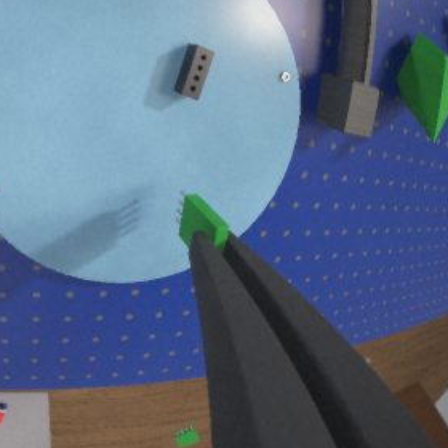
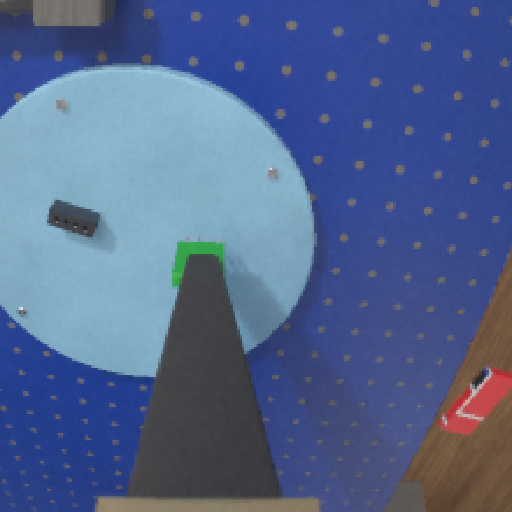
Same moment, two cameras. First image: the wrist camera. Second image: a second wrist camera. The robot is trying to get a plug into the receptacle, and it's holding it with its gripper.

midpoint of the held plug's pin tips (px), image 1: (179, 205)
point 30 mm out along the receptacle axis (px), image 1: (250, 91)
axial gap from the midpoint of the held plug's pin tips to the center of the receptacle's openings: 1.3 mm
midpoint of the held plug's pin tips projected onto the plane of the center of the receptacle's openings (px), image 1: (177, 203)
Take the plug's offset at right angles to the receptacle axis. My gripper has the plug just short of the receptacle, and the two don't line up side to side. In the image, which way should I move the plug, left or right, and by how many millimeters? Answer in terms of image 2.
Left, 43.4 mm
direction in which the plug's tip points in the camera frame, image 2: [0.04, -0.47, 0.88]
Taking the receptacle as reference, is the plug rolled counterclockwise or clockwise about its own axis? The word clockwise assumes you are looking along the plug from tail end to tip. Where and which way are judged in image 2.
counterclockwise
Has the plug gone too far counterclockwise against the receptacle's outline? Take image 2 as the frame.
Yes
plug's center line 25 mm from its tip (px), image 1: (214, 245)
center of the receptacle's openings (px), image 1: (198, 73)
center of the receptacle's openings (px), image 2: (70, 223)
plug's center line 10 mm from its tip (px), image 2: (200, 253)
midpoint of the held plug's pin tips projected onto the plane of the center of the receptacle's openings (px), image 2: (202, 237)
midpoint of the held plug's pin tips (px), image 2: (202, 239)
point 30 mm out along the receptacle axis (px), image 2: (44, 274)
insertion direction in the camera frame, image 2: [0.06, -0.54, 0.84]
